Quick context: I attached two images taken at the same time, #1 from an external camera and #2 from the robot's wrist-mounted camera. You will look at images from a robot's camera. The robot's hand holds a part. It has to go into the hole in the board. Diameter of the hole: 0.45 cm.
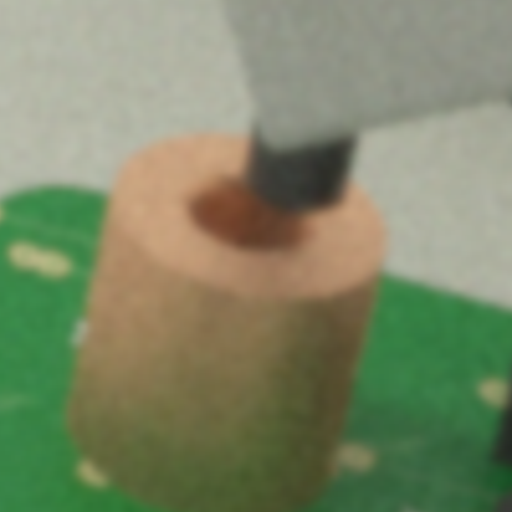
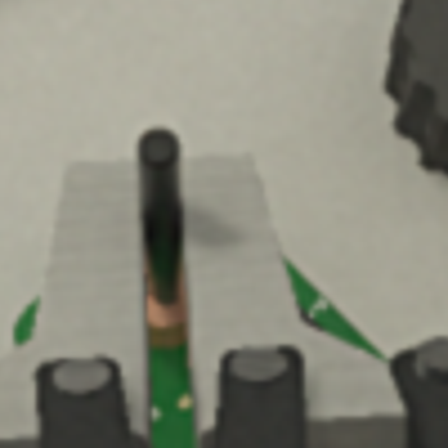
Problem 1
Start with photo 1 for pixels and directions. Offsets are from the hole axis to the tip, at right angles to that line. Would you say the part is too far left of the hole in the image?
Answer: No

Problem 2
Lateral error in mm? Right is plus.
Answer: 1.3 mm

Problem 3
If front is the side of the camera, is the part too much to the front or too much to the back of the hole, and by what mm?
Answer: Too much to the front, 0.9 mm.
